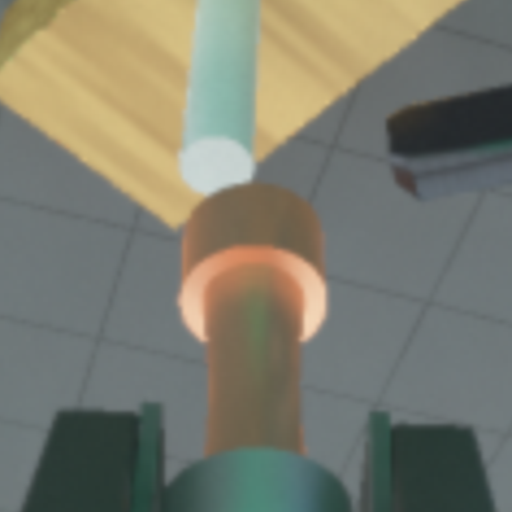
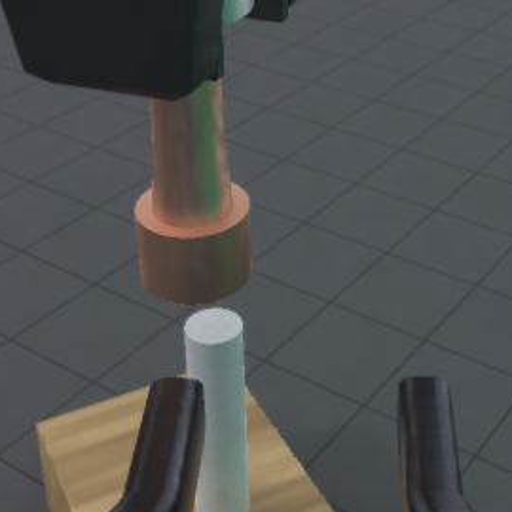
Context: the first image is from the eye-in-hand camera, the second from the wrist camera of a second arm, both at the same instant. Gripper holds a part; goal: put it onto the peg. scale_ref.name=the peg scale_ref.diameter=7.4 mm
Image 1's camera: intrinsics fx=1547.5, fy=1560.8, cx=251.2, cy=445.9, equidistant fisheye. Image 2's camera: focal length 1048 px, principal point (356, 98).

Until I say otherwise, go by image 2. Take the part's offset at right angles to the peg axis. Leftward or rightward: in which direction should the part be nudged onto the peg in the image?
Rightward
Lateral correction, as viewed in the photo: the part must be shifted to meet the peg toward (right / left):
Right
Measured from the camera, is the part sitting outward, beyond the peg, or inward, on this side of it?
Inward
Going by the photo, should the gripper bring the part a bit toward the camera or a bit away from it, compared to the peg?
A bit away from the camera, 3.6 mm.
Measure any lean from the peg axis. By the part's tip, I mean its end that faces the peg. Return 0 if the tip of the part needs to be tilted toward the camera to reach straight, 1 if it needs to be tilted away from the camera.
0
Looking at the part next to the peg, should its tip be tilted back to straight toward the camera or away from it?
Its tip should be tilted back toward the camera.
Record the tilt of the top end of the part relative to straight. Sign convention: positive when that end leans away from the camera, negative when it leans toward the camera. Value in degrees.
-2°
